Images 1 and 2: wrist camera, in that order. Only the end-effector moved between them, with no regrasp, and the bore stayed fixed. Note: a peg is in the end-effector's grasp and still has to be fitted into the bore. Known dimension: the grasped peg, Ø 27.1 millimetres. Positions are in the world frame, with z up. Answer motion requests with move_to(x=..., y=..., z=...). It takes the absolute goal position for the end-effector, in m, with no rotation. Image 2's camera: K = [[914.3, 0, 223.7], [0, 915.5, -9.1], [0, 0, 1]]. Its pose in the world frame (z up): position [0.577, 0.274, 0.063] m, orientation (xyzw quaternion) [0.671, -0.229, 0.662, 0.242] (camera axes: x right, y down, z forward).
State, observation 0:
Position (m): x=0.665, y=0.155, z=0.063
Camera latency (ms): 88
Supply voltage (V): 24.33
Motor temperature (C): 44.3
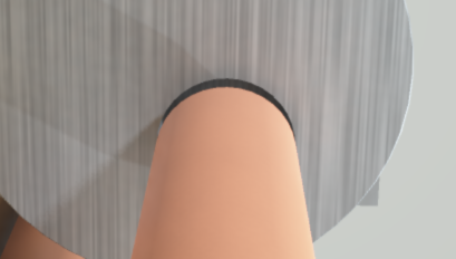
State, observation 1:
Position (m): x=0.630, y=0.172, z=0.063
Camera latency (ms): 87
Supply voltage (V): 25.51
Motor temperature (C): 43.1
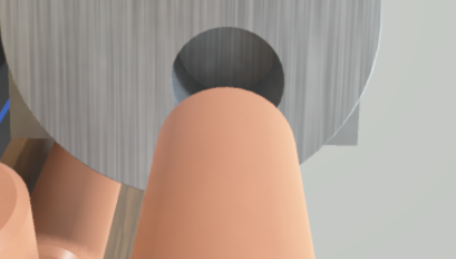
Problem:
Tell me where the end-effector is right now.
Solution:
x=0.630, y=0.172, z=0.063
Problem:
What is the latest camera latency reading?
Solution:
87 ms
